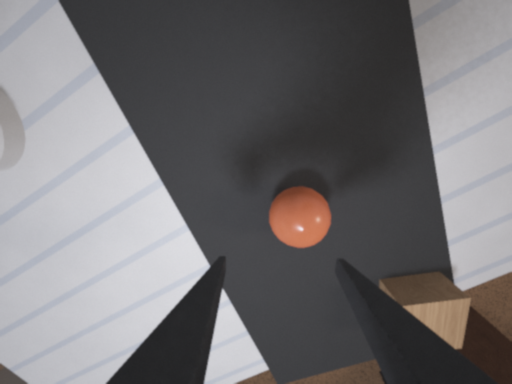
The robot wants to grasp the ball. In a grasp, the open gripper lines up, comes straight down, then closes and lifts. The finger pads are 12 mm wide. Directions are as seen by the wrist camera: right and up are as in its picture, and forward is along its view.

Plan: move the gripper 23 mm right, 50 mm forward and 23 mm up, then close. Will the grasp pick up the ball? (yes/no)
yes

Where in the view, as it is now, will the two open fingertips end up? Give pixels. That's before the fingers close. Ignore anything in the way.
(260, 217) and (340, 219)

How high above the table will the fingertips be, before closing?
30 mm

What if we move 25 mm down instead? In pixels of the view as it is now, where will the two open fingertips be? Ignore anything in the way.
(226, 302) and (335, 304)

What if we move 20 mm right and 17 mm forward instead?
(257, 254) and (354, 256)

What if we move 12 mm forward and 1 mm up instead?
(228, 256) and (329, 258)

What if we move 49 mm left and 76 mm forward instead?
(187, 237) and (258, 239)

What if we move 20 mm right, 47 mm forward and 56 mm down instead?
(257, 310) and (339, 312)

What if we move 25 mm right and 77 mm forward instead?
(262, 237) and (333, 239)

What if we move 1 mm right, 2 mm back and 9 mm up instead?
(226, 248) and (337, 250)
